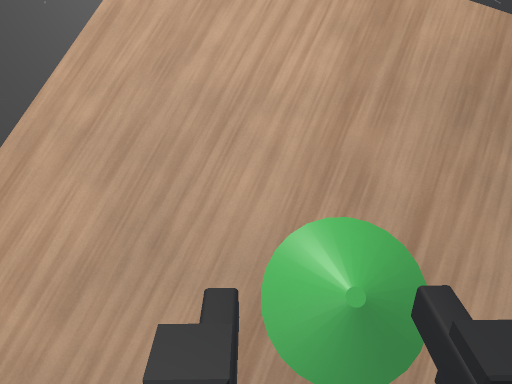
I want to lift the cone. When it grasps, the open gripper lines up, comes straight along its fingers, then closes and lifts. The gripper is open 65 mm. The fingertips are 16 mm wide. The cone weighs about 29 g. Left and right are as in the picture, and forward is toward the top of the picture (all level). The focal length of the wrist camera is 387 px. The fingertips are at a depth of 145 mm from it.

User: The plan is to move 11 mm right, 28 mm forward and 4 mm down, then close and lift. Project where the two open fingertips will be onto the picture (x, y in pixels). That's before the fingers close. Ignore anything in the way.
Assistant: (267, 230) and (427, 228)

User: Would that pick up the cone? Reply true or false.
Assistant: false
